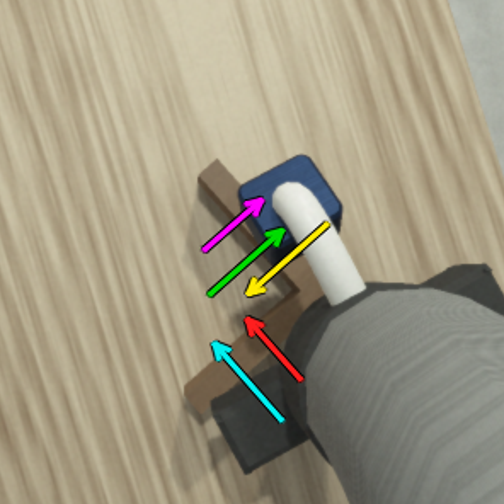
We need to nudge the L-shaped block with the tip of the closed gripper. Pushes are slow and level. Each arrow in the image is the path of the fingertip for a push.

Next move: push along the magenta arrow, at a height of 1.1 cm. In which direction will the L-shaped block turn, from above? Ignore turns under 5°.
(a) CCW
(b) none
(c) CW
c
